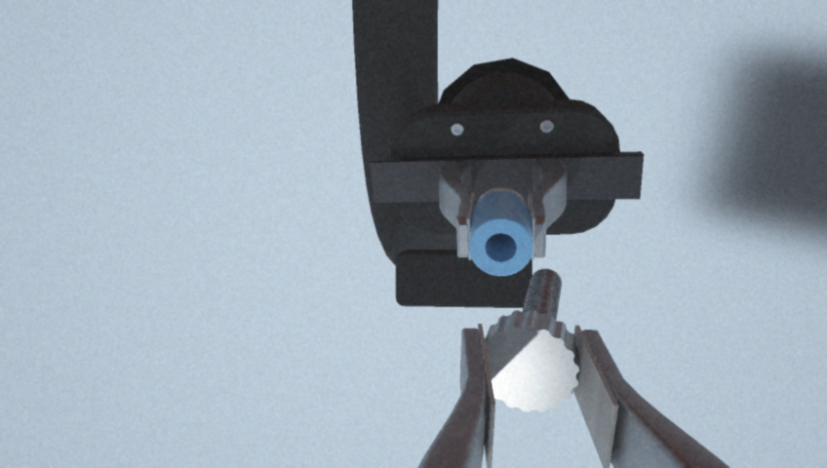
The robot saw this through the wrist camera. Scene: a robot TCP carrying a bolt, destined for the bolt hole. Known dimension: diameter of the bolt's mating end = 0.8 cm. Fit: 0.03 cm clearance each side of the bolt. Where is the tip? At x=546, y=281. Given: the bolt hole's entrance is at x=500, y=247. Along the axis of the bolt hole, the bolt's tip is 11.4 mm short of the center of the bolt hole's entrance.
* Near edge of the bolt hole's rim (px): x=499, y=233
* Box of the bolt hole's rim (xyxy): [485, 233, 516, 261]
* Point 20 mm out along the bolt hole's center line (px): x=500, y=279
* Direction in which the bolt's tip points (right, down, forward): [0.30, -0.34, 0.89]
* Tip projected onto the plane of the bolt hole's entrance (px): x=543, y=263
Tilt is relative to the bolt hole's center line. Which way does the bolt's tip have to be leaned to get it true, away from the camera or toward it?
Toward
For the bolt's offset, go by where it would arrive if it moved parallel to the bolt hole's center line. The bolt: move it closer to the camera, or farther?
Closer
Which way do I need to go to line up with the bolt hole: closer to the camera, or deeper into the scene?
Closer to the camera.
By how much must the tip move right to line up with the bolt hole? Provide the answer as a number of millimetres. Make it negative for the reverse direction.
-11.2
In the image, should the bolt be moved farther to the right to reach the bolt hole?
No
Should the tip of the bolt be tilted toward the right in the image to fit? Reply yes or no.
no
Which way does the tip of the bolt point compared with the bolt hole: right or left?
Right
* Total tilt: 9°
